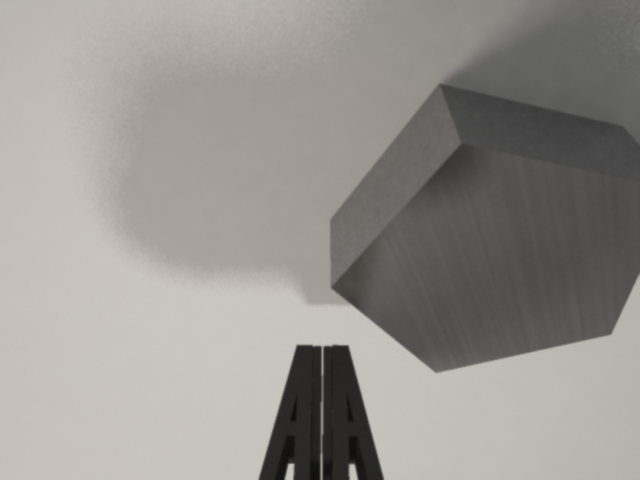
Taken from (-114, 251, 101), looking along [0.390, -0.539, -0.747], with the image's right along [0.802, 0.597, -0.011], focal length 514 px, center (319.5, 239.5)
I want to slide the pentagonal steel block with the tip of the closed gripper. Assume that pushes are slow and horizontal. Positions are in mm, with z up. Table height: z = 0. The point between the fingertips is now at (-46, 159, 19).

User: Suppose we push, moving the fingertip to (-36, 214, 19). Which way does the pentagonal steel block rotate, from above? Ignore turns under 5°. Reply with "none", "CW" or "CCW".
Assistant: none

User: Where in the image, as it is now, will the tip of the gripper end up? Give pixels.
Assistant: (511, 252)

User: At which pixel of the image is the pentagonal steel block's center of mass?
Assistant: (486, 242)

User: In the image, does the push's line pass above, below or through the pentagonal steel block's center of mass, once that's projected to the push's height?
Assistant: Through it

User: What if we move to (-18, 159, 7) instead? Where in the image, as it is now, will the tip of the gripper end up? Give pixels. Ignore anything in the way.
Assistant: (394, 356)

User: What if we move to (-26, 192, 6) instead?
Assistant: (453, 284)
